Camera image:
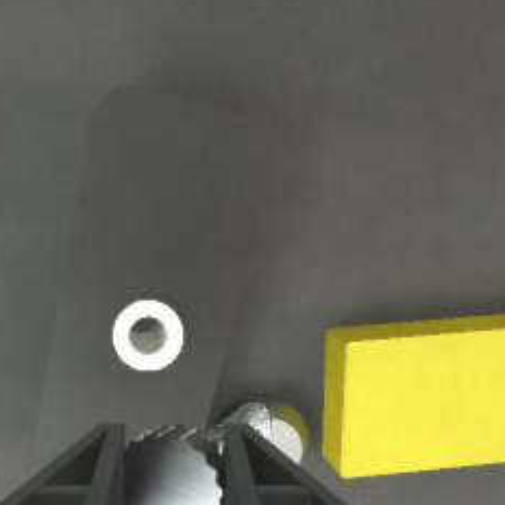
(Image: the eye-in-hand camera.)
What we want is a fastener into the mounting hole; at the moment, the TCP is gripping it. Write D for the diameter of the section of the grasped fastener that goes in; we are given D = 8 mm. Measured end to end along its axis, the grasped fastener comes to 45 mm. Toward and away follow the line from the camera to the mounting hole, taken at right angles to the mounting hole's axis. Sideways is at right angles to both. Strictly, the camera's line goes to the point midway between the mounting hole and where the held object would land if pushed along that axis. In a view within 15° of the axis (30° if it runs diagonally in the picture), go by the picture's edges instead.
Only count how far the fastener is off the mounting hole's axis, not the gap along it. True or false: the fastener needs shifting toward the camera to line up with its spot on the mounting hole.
True
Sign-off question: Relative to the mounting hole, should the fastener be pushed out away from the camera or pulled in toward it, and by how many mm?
In toward the camera, 22.0 mm
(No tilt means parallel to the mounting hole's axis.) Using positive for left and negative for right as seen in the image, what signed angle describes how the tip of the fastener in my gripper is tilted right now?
-26°
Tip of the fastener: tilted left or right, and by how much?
Right by 26°
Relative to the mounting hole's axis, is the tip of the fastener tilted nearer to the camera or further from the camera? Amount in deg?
19° further
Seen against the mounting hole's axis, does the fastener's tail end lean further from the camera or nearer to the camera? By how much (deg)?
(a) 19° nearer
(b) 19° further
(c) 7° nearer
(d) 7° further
a
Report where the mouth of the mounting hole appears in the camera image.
(148, 336)
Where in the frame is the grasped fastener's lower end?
(256, 420)
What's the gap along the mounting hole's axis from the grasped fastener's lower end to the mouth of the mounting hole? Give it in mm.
Can't tell exactly when looking along the axis: about 19 to 36 mm. A look from the side would help.
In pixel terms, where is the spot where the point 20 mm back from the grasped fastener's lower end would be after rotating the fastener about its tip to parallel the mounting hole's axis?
(279, 454)
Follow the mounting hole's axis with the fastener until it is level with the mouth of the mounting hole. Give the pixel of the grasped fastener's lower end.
(234, 389)
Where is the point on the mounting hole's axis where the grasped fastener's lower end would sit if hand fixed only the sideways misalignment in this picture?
(157, 360)
